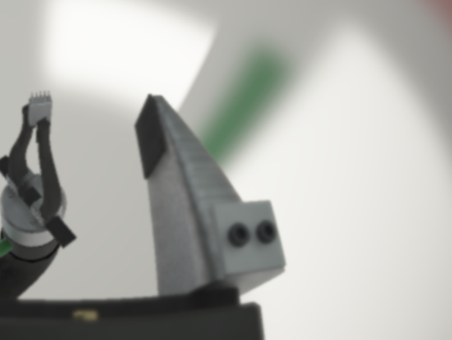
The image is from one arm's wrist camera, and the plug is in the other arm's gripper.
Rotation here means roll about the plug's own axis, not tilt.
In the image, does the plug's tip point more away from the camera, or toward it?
Toward
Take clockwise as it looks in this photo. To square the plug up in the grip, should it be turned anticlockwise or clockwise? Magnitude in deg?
Anticlockwise, 29.6°
